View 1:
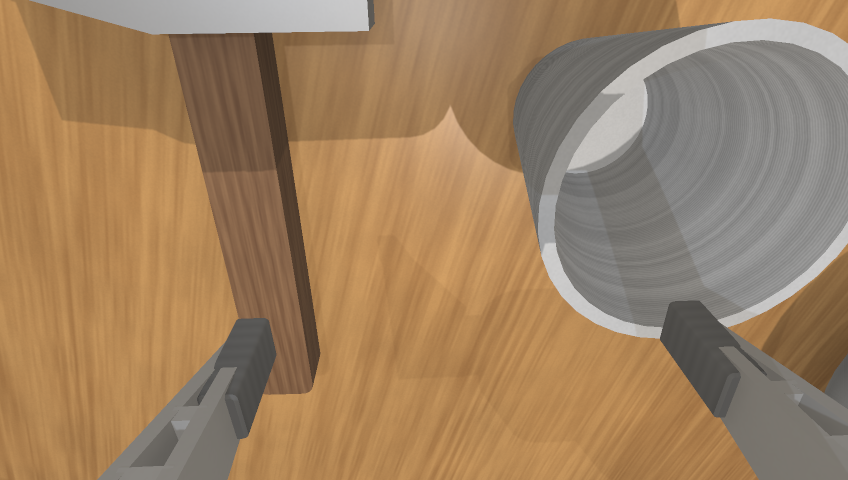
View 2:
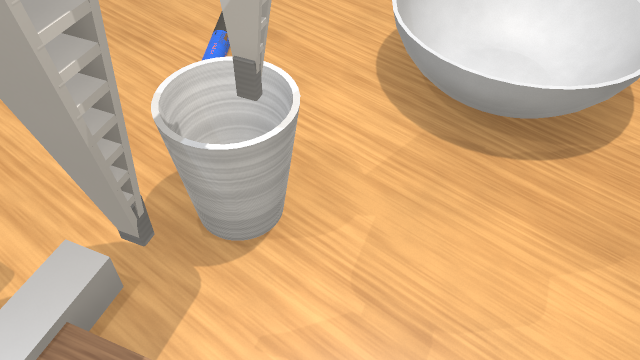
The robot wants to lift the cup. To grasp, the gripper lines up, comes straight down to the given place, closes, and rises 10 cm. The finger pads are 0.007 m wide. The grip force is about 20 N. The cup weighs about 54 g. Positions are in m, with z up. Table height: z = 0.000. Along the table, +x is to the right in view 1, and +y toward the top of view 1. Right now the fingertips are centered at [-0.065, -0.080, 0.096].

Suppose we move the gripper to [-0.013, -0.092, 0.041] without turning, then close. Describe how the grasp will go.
It slips out as the fingers close.
